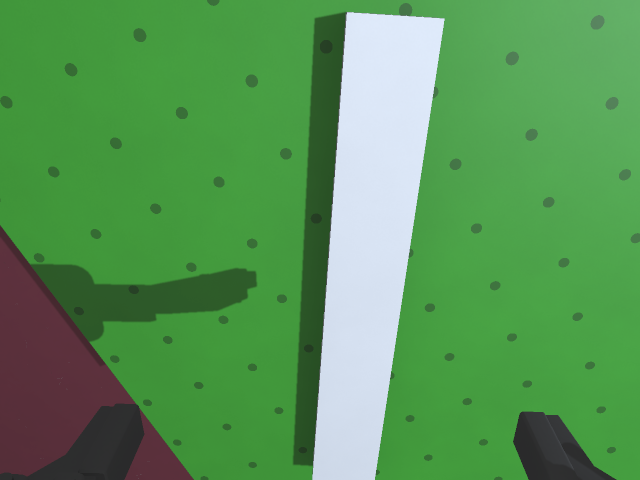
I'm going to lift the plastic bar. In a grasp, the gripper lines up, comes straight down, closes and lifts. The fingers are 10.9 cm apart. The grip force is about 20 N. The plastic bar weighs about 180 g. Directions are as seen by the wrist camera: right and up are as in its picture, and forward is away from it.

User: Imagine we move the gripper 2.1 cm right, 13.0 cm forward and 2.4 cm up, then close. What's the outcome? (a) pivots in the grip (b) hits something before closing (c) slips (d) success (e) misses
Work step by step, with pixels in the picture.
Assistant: Open fingertips: (263, 291) and (460, 294)
Their height above the table: 0.7 cm
Way in: clear.
The fingers overlap it by 1.1 cm from their tips.
Width at the pads: 4.0 cm
Once gripped, the pads press on it head-on.
Weight: about 180 g
Center of mass: (362, 294), 0.1 cm horizontally from the middle of where it's gripped
The pads can hold that.
Answer: d
